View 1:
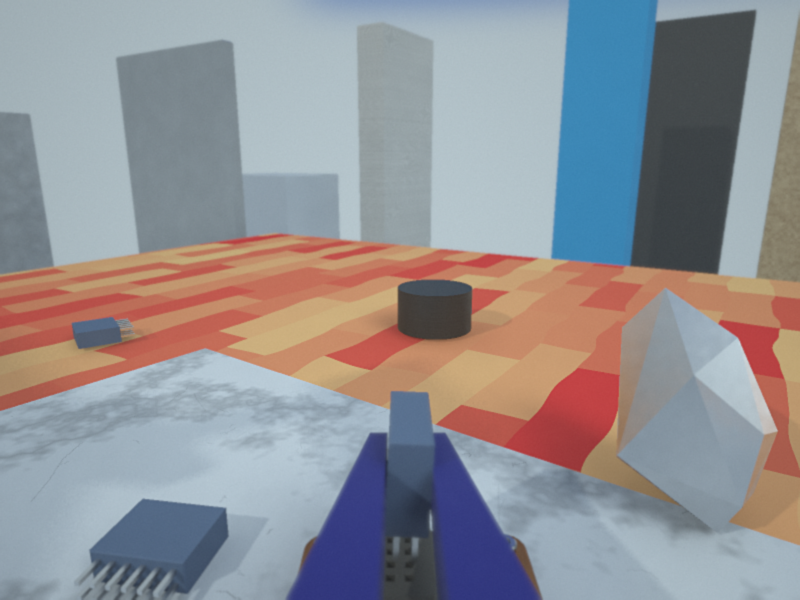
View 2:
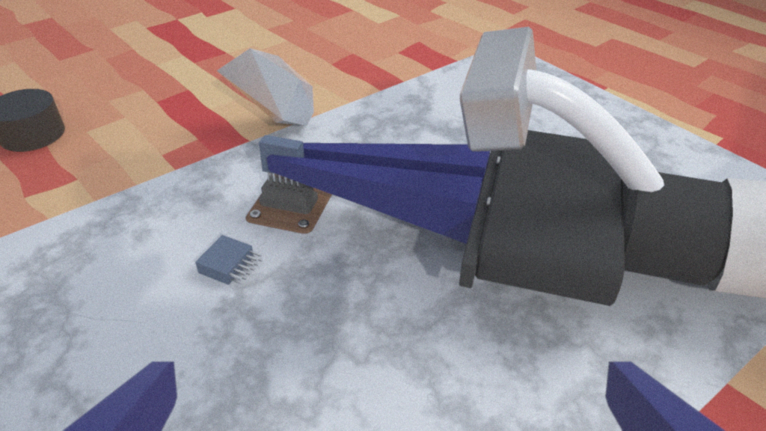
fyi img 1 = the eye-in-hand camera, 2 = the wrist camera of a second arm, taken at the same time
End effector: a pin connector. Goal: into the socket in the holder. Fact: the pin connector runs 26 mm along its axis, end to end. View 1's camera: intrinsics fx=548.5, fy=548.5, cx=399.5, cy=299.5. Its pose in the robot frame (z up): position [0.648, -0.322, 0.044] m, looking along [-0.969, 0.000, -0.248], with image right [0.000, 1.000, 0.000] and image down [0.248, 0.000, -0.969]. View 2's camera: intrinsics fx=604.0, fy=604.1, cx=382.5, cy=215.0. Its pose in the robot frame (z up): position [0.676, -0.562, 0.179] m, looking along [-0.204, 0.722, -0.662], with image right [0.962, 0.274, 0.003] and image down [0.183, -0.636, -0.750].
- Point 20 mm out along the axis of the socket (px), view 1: [400, 456]
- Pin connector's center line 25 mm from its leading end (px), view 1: [410, 418]
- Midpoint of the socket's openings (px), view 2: [287, 185]

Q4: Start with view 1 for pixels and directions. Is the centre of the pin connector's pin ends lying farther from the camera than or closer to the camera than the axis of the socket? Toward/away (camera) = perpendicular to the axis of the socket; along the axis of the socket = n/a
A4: Farther

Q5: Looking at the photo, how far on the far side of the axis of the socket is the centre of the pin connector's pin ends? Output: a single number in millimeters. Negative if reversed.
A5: +1.4
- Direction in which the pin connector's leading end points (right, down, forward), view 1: [-0.05, 0.97, 0.25]

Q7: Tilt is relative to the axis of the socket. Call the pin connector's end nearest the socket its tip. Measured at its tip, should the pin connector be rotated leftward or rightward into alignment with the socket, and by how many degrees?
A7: Rightward, 2.6°

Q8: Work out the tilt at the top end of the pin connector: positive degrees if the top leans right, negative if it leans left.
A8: +2.6°

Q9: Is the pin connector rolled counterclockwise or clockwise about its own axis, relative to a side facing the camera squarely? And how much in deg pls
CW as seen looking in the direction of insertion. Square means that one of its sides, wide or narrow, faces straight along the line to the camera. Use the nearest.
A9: Counterclockwise, 2.5°
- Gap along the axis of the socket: 2.5 mm
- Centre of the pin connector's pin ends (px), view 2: [284, 180]
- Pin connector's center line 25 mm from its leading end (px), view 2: [280, 142]
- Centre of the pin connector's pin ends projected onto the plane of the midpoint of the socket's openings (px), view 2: [285, 184]
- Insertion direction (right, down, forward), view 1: [0.00, 0.97, 0.25]
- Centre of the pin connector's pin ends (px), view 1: [404, 530]
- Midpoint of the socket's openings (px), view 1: [400, 545]
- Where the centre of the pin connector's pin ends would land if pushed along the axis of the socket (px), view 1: [404, 540]

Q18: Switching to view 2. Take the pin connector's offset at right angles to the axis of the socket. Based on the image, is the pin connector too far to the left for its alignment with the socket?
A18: Yes

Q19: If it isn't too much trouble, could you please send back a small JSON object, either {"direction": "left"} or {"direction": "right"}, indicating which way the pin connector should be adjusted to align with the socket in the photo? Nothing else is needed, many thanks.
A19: {"direction": "right"}
